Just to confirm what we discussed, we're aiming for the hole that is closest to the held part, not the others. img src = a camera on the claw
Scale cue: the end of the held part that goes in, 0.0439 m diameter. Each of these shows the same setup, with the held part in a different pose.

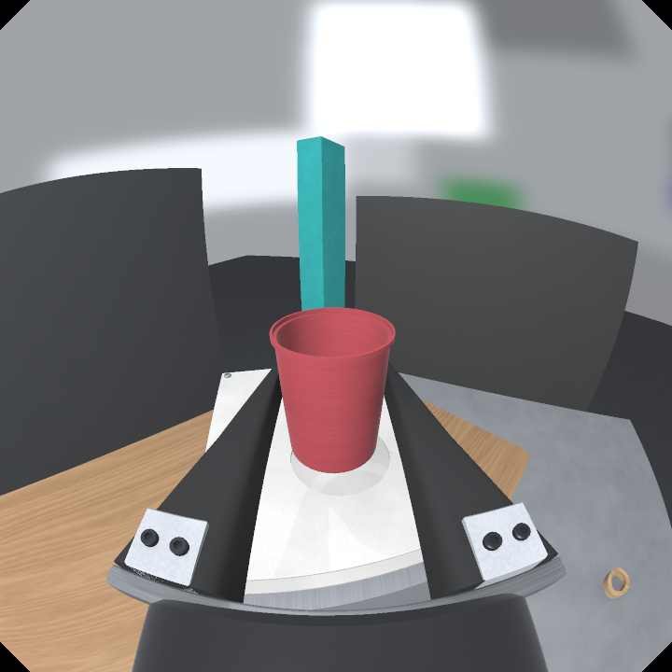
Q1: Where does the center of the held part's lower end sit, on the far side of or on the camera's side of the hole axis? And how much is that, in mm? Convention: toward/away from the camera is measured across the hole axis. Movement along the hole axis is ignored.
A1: far side, 0.4 mm
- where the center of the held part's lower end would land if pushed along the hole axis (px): (333, 454)

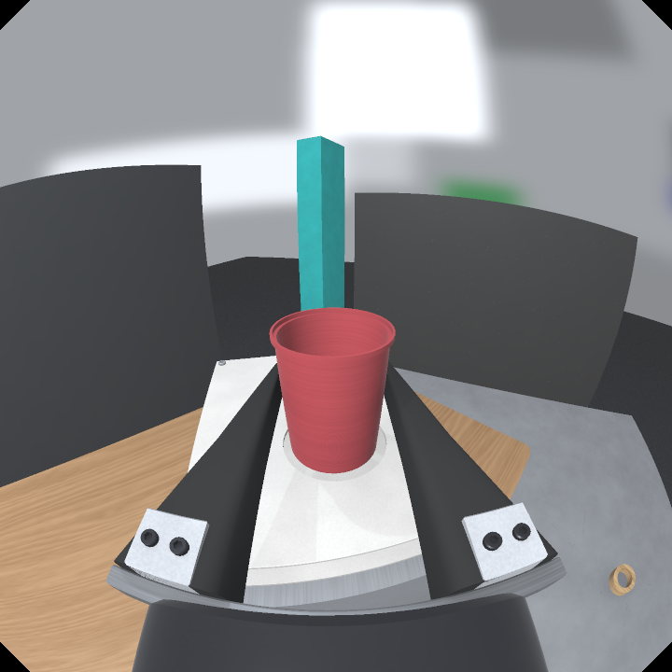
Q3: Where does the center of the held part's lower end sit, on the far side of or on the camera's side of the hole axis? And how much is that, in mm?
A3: camera's side, 0.4 mm
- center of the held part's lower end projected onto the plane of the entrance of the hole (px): (333, 440)

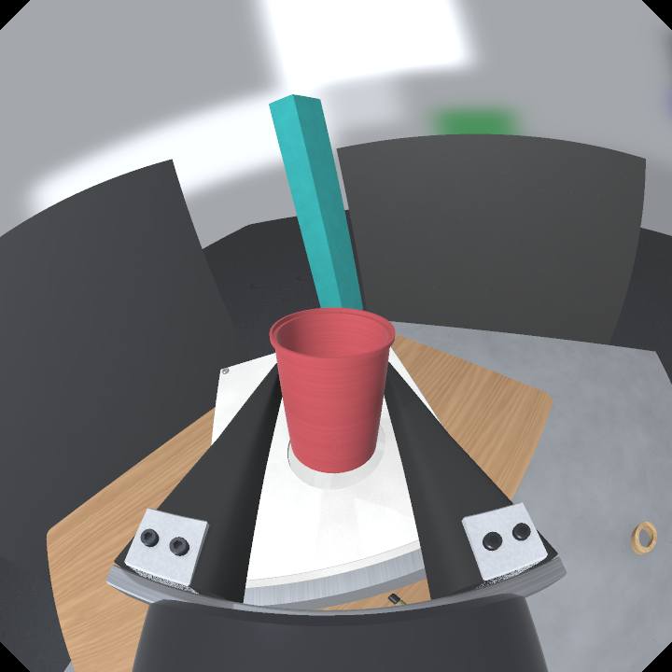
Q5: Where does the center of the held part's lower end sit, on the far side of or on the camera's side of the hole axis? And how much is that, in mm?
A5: camera's side, 1.3 mm
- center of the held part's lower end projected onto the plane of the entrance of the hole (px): (336, 446)

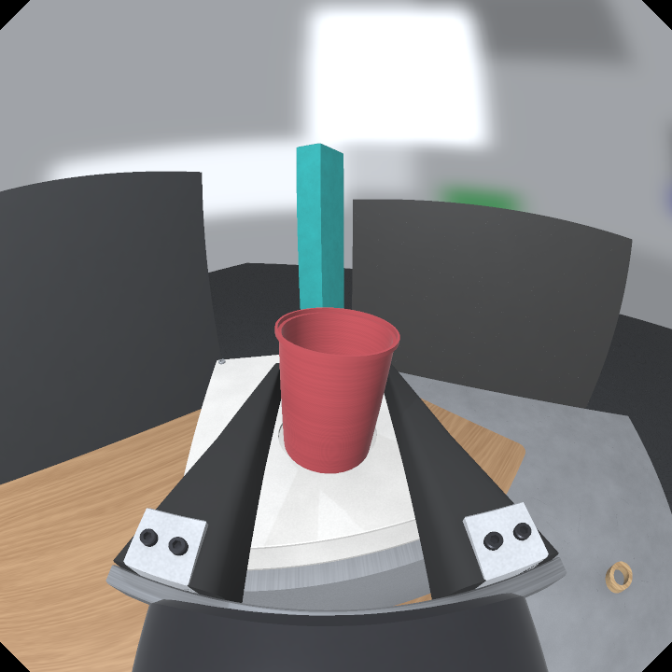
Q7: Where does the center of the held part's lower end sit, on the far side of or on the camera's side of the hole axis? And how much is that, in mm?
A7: camera's side, 9.3 mm
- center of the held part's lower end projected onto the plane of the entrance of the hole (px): (327, 443)
